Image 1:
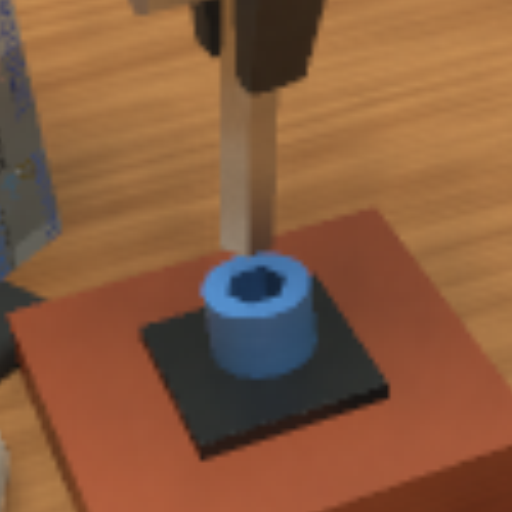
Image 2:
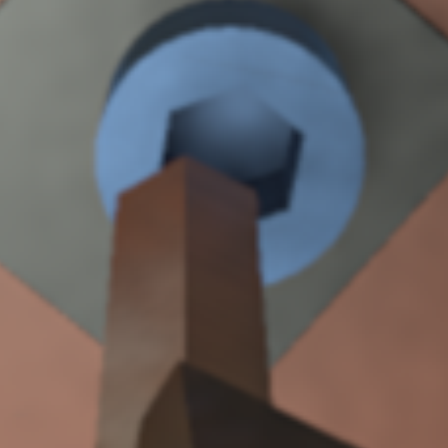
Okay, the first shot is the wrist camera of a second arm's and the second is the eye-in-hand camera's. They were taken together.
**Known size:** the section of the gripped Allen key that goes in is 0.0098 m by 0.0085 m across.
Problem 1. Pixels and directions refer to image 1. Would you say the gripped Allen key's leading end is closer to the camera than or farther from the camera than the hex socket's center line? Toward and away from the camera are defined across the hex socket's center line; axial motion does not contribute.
closer
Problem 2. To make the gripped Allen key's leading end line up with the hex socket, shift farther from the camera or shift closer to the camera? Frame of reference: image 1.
farther
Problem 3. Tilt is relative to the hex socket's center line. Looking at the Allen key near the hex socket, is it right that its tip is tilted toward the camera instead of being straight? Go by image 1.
No
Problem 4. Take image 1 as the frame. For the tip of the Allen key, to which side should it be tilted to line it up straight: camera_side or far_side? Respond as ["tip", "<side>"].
["tip", "camera_side"]
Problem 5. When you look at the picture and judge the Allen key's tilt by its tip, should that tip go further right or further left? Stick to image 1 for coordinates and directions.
The tip should go further right.
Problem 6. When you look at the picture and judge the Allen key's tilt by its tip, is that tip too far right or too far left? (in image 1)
The tip is too far left.
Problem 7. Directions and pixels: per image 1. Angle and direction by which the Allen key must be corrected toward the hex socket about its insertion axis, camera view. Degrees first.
11° clockwise
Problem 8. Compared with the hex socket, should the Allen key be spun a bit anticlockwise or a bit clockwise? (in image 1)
clockwise
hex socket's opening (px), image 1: (256, 285)
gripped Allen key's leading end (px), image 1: (246, 241)
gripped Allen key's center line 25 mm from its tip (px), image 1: (249, 115)
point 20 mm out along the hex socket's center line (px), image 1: (242, 186)
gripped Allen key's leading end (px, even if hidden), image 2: (186, 225)
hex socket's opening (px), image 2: (229, 161)
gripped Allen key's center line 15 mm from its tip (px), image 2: (186, 335)
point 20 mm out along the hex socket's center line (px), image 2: (233, 244)
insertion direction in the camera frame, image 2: [0.01, -0.27, 0.96]
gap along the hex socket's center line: 11 mm
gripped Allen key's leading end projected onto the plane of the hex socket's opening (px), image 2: (188, 180)
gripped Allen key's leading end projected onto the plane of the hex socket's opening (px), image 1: (254, 296)
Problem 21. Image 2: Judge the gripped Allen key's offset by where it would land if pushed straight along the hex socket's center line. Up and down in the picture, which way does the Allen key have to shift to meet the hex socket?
Up
